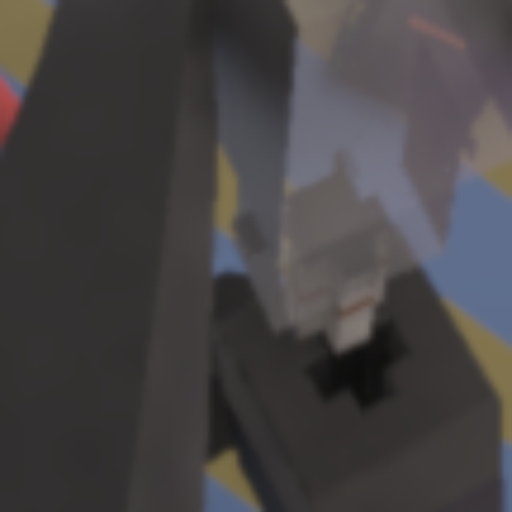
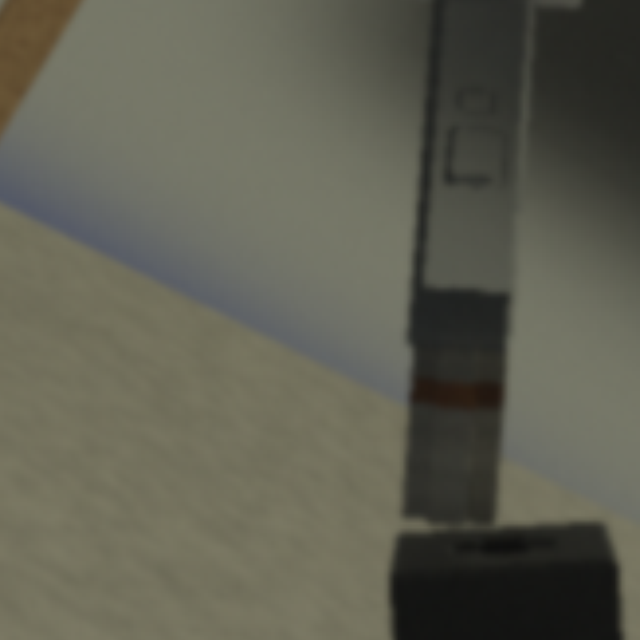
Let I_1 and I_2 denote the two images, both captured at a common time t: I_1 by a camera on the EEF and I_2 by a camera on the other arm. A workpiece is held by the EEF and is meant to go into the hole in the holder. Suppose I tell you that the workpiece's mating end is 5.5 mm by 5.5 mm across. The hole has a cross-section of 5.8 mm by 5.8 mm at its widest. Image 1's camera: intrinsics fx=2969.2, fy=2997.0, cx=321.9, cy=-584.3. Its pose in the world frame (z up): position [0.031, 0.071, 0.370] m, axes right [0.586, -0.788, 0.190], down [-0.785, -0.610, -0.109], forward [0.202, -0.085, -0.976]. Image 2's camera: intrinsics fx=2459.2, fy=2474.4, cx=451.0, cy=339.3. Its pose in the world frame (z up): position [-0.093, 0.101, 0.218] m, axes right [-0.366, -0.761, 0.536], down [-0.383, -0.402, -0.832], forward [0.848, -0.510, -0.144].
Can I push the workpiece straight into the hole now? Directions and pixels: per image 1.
Not yet. Swing the workpiece's back end 4 degrees to the left and 6 degrees away from the viewer, pivoting on its tip. Roll it 3 degrees anticlockwise, as seen from its back end. Shift the workpiece 1.1 mm to the right and 2.9 mm toward the viewer. Then slide it straight in.
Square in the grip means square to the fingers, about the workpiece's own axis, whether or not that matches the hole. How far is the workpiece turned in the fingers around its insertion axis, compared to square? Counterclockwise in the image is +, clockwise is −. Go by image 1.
22°
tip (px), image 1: x=331, y=305
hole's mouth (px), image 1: x=355, y=359
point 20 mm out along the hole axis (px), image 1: x=340, y=214
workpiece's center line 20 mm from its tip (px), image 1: x=346, y=189
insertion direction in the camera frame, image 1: [0.05, 0.64, 0.77]
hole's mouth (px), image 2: x=502, y=544
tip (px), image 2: x=449, y=519
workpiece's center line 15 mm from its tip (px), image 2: x=467, y=264
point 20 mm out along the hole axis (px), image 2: x=482, y=203
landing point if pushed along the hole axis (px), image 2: x=450, y=547
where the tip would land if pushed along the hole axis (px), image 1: x=333, y=316
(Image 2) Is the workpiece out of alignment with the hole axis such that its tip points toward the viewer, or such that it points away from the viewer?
toward
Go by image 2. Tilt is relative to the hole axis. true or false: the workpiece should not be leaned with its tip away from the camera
false
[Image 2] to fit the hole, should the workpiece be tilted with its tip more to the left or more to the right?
right
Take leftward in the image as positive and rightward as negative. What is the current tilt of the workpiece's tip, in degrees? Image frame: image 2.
7°
